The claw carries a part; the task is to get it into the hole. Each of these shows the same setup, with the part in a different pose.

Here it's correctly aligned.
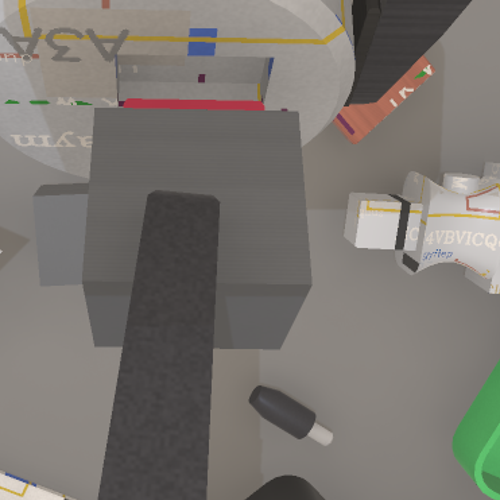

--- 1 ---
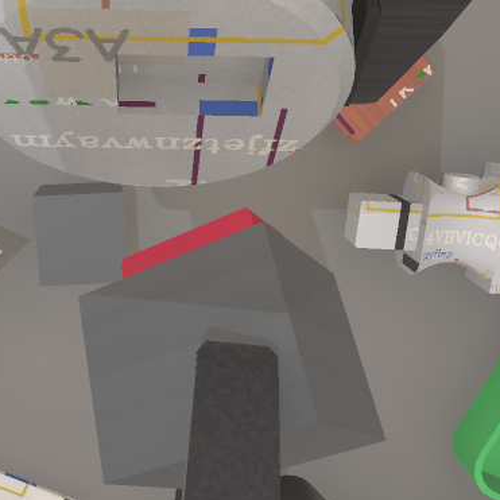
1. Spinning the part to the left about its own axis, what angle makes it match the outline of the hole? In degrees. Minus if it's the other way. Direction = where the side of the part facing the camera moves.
-31
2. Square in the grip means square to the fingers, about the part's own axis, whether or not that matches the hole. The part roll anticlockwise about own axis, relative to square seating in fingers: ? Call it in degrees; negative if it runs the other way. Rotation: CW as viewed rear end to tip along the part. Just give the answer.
31
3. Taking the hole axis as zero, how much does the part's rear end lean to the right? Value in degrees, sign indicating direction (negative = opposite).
12
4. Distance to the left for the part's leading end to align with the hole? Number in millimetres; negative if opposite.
1.5
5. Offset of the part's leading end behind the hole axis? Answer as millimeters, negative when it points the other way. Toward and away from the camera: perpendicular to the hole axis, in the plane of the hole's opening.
-1.4
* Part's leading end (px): [202, 245]

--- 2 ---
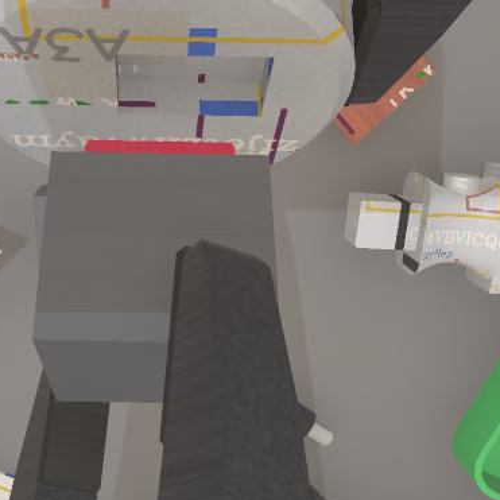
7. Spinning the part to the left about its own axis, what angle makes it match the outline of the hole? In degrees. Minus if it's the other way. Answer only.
0
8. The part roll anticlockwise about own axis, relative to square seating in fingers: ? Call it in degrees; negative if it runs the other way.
27
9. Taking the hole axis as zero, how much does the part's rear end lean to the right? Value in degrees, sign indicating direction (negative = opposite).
0
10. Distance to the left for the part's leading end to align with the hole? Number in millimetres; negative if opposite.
-4.5
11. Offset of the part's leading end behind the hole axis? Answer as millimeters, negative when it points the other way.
-4.7
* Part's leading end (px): [159, 164]

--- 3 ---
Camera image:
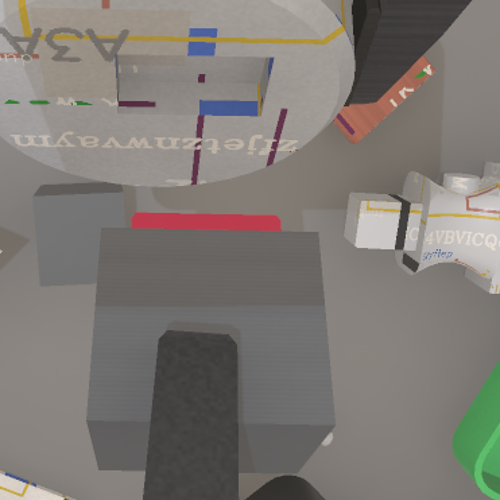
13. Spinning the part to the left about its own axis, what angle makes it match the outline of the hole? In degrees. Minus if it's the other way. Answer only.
0
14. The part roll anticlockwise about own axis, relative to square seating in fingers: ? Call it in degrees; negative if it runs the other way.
0
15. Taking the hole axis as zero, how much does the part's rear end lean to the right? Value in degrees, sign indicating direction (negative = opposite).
0
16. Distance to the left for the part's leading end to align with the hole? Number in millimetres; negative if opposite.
1.6
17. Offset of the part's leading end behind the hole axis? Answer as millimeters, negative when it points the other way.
-1.3
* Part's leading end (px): [203, 234]
